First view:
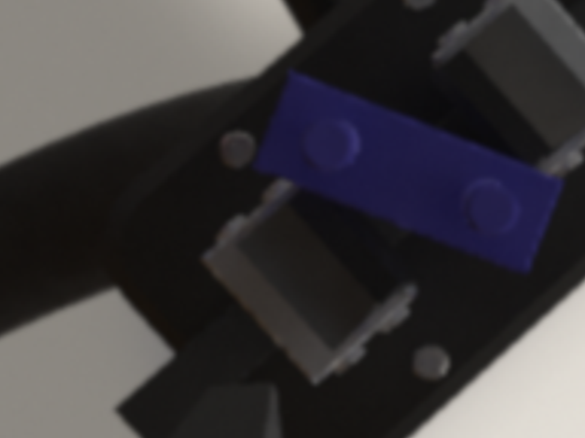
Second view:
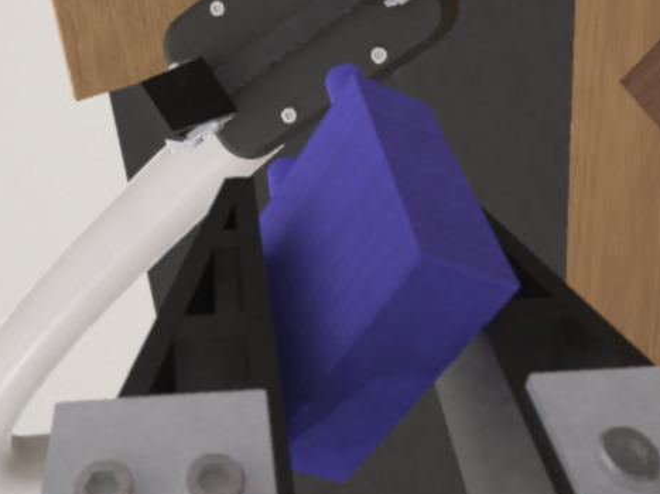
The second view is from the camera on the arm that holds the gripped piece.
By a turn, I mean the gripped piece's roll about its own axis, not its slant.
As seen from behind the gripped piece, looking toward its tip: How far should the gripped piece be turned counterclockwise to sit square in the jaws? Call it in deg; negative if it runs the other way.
27
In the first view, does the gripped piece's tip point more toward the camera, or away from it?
toward
